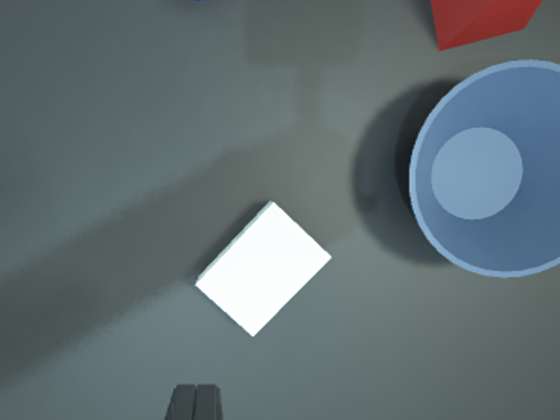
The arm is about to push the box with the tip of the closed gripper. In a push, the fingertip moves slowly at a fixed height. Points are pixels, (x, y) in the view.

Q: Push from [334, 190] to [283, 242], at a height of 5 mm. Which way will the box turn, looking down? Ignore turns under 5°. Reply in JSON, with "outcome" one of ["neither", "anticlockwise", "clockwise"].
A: {"outcome": "neither"}
